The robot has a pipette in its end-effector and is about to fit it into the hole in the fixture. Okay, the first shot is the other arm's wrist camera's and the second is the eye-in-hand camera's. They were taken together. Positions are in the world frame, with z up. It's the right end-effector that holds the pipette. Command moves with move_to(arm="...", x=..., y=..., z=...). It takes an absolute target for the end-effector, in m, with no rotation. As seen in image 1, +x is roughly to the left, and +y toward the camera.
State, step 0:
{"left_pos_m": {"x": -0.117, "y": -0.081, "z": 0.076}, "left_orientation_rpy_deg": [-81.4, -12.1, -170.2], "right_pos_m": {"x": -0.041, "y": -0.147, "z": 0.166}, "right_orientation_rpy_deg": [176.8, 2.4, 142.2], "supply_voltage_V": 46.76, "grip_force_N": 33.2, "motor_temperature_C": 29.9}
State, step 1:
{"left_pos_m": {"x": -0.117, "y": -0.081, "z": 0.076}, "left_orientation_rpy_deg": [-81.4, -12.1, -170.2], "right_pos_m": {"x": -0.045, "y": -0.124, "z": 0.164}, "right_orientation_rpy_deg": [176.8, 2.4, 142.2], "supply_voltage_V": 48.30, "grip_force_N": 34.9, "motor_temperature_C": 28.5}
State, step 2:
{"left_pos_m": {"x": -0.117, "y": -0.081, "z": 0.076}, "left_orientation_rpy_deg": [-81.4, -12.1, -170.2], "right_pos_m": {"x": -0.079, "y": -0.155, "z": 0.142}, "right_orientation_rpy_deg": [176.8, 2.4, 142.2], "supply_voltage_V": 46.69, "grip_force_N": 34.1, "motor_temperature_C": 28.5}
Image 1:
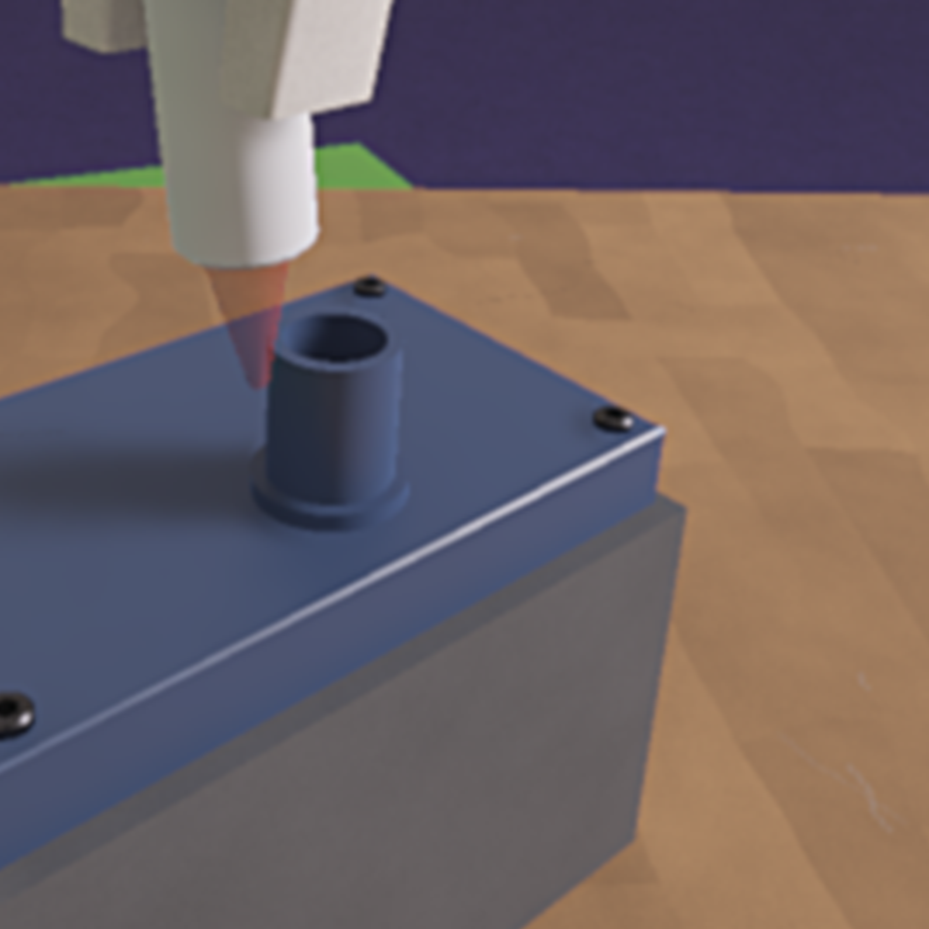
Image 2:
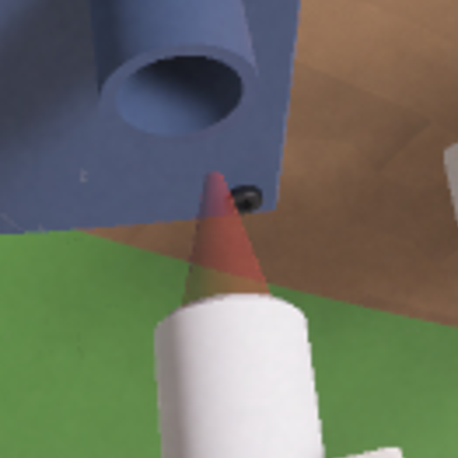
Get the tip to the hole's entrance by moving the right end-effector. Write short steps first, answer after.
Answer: Now at {"x": -0.079, "y": -0.155, "z": 0.142}
Move by {"x": -0.008, "y": -0.014, "z": 0.000}
x: -0.079 - 0.008 = -0.087
y: -0.155 - 0.014 = -0.169
z: 0.142 + 0.000 = 0.142
Answer: move_to(arm="right", x=-0.087, y=-0.169, z=0.142)

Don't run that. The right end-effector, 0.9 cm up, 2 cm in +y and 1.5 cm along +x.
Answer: move_to(arm="right", x=-0.064, y=-0.135, z=0.151)
